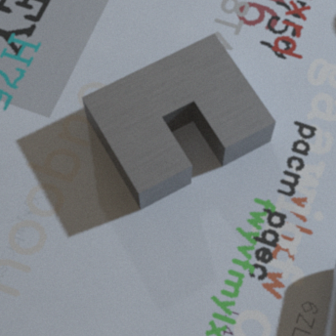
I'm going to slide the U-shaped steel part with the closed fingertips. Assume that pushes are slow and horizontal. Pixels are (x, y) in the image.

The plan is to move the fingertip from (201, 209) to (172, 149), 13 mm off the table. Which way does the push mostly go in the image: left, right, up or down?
up

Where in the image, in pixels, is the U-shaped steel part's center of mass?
(176, 116)

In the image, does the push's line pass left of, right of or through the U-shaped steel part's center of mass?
Left of it

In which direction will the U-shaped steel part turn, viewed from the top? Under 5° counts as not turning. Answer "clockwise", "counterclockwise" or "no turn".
clockwise
